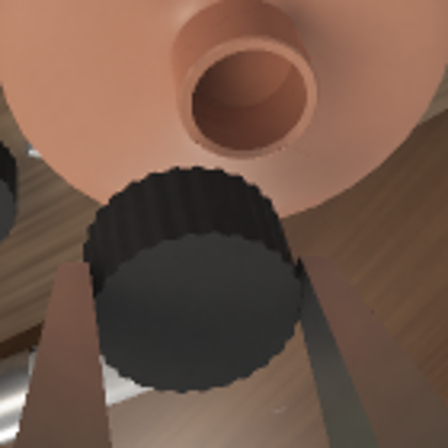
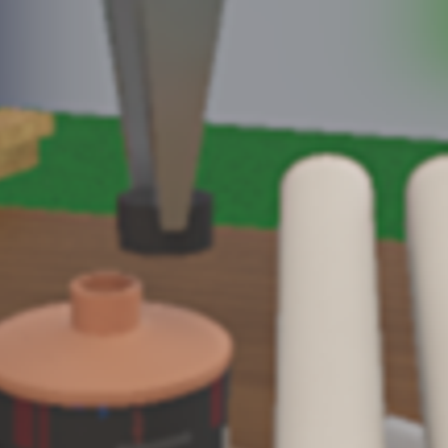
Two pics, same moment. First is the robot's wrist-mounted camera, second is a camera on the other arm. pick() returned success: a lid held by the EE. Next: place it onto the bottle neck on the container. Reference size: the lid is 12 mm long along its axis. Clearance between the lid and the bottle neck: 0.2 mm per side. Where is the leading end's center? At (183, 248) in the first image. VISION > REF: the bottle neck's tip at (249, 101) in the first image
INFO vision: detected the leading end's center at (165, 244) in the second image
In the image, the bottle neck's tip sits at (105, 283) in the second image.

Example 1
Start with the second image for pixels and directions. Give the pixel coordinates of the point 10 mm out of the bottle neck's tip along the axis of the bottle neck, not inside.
(105, 245)
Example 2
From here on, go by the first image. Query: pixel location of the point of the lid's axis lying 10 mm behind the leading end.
(194, 303)
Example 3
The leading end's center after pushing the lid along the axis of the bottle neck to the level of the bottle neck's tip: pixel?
(174, 190)
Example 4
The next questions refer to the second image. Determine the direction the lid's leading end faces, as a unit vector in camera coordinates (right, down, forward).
[-0.02, 0.99, 0.15]
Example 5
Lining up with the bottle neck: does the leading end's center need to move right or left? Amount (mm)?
left, 15 mm
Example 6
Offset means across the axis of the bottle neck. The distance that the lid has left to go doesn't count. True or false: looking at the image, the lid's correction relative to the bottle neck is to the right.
False
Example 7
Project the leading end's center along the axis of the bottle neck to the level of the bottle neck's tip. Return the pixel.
(165, 289)
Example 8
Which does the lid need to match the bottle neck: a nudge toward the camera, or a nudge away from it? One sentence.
It needs a nudge away from the camera.
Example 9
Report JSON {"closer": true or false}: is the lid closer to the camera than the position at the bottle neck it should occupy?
{"closer": true}
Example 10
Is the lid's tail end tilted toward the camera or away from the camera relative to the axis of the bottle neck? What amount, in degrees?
away, 2.0 degrees
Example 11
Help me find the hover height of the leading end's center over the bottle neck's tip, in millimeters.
12 mm
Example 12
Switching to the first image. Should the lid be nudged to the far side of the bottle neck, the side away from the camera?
No
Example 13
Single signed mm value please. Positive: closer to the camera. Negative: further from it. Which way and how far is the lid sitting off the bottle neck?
-11
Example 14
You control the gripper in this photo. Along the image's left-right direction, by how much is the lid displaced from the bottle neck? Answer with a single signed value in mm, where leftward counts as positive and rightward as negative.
+11 mm
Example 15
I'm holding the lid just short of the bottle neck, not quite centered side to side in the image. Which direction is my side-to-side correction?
Rightward.
